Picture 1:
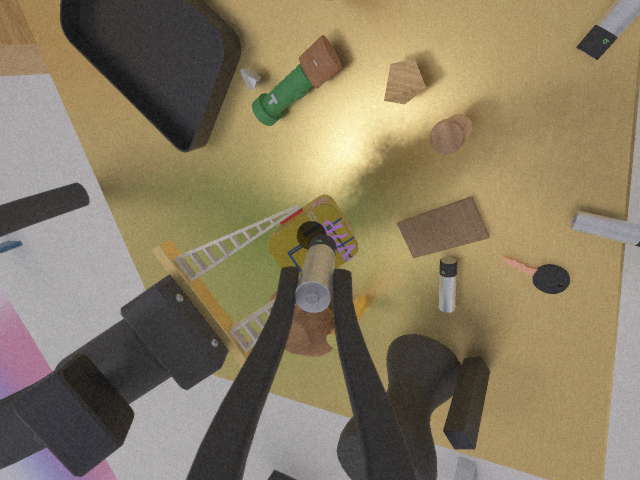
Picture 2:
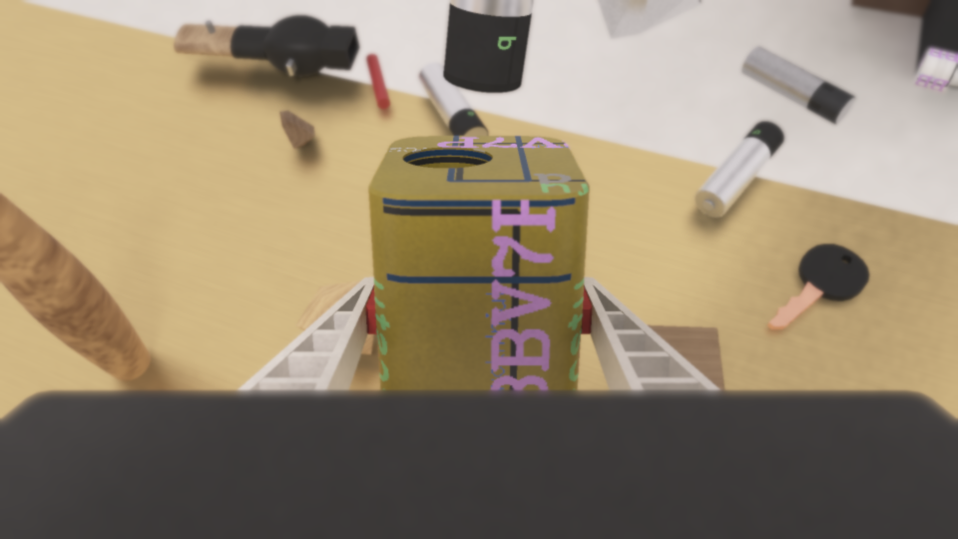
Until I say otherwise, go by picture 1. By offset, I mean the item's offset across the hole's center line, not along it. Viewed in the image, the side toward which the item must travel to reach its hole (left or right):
Left

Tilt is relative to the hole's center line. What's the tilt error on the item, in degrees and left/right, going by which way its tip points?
4.2° right

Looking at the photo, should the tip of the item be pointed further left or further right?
It should be pointed further left.

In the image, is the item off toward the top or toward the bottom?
Bottom

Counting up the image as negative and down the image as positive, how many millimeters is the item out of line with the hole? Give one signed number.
+3 mm

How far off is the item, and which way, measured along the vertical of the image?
3 mm toward the bottom

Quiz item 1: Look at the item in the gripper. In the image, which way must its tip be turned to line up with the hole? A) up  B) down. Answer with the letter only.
B

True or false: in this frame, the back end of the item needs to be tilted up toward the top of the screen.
True

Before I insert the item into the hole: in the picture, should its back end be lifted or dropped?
Lifted
